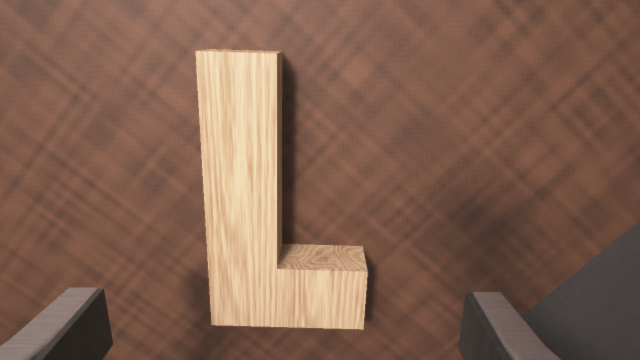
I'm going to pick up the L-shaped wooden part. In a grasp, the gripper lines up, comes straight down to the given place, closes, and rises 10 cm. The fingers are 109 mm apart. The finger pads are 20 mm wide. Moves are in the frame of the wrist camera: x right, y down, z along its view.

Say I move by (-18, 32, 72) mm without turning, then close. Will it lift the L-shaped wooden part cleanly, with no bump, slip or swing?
No

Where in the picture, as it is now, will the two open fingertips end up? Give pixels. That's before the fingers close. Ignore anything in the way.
(145, 335) and (373, 337)

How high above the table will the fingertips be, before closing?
11 mm
